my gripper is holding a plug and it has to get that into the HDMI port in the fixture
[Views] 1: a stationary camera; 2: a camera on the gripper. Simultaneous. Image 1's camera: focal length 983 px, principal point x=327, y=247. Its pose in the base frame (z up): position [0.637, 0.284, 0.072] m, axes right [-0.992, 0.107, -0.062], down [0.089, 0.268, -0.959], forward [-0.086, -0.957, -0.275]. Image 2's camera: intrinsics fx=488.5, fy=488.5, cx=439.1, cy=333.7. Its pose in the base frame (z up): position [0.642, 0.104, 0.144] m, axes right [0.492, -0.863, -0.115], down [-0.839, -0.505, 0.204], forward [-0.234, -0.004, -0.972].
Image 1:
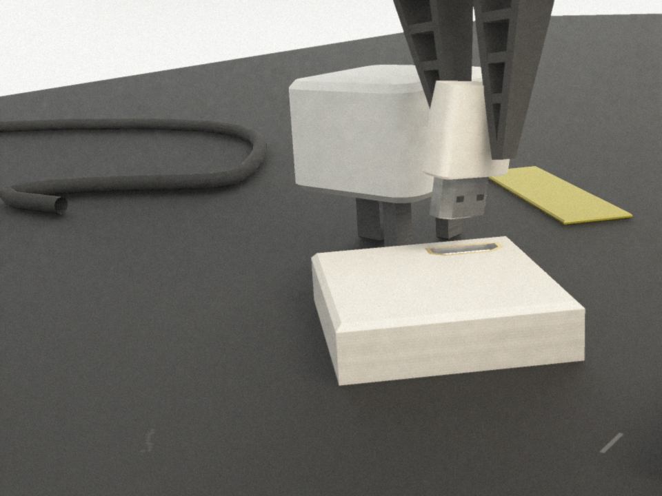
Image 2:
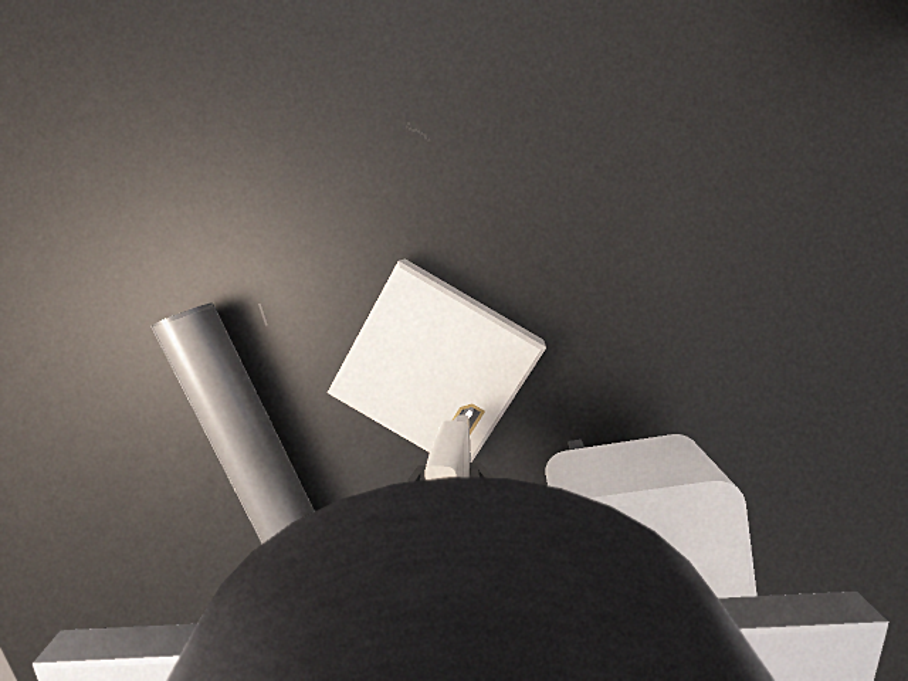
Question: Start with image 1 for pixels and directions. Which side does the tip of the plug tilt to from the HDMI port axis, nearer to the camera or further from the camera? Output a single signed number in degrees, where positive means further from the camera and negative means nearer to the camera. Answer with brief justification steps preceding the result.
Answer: Tip at x=459, y=215
20 mm back along its center line: x=472, y=122
If it were straight, that would be at x=457, y=122
The difference has a component of 0.5 px further from the camera
At about 0.77 px/mm, that's 0.5 / 0.77 = 0.6 mm
Its back end leans asin(0.6 / 20) = 2° that way, so its tip points nearer to the camera
=> -2
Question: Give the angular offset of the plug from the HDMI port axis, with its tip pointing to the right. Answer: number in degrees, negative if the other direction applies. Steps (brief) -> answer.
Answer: Tip at x=459, y=215
20 mm back along its center line: x=472, y=122
If it were straight, that would be at x=457, y=122
The difference has a component of 14.9 px to the right
At about 4.85 px/mm, that's 14.9 / 4.85 = 3.1 mm
Its back end leans asin(3.1 / 20) = 9° that way, so its tip points to the left
=> -9
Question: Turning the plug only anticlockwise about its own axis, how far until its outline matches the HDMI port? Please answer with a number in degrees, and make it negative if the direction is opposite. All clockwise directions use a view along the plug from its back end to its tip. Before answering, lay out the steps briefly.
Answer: Across its tip, its midline runs from x=452, y=212 to x=467, y=217
Matched to the HDMI port, that would run from x=457, y=212 to x=462, y=217
So it's rolled about 32° anticlockwise
=> -32
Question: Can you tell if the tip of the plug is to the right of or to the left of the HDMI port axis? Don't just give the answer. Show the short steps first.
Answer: Tip at x=459, y=215, HDMI port at x=465, y=249
Gap along the axis ≈ 7.5 mm
Pushed straight in, it lands at x=460, y=249
Its miss has a component of 4.3 px to the left
Scale that way ≈ 4.68 px/mm
Offset = 4.3 / 4.68 = 0.9 mm
=> left
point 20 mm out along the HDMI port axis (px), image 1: x=462, y=158
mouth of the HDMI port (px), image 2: x=460, y=427
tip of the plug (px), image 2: x=461, y=437
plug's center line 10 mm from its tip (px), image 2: x=455, y=457
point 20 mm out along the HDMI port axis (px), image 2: x=455, y=459
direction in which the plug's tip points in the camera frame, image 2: [0.19, -0.33, 0.92]
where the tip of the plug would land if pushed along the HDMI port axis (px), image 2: x=463, y=426
